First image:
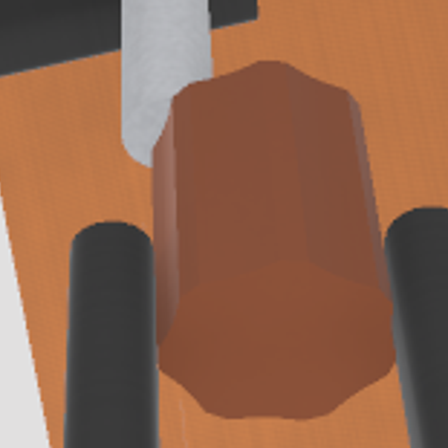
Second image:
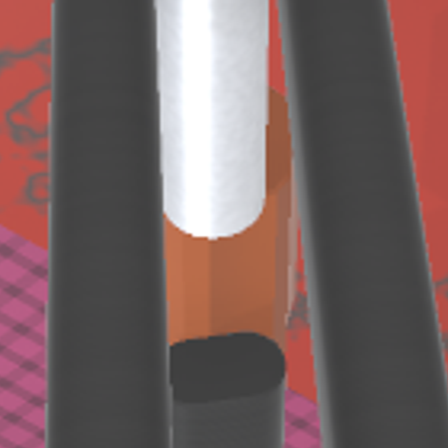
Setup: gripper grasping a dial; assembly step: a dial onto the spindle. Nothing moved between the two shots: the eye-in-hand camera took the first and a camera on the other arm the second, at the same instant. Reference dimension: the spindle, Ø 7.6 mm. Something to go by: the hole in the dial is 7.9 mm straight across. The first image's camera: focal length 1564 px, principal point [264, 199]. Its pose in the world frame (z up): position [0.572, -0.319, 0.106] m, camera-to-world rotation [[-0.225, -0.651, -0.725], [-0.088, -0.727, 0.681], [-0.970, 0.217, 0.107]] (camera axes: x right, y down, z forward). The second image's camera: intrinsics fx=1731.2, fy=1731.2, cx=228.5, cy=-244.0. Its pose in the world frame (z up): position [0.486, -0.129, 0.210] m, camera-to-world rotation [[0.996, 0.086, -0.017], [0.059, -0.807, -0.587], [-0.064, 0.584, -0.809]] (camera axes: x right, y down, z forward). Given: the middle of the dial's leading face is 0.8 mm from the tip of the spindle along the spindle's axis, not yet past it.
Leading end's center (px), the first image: [260, 143]
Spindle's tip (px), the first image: [169, 135]
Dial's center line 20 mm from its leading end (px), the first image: [277, 330]
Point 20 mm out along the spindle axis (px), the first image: [175, 321]
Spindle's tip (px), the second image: [212, 196]
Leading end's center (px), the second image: [190, 131]
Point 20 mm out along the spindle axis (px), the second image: [213, 364]
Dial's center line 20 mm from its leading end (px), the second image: [193, 297]
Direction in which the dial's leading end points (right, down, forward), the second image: [0.00, -0.82, -0.58]
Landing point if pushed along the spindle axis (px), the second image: [190, 123]
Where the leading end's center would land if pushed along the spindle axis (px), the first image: [259, 136]
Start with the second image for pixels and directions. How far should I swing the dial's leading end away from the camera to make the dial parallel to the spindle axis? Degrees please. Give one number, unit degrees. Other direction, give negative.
0
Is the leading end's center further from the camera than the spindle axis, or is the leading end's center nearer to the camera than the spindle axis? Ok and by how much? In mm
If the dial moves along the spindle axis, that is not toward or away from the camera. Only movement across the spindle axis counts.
Further, 7.1 mm
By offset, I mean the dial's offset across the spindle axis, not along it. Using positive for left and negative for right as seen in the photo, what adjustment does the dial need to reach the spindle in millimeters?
-1.6 mm
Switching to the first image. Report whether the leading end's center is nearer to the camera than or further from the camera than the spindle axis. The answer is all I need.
Further
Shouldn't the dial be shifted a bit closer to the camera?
Yes
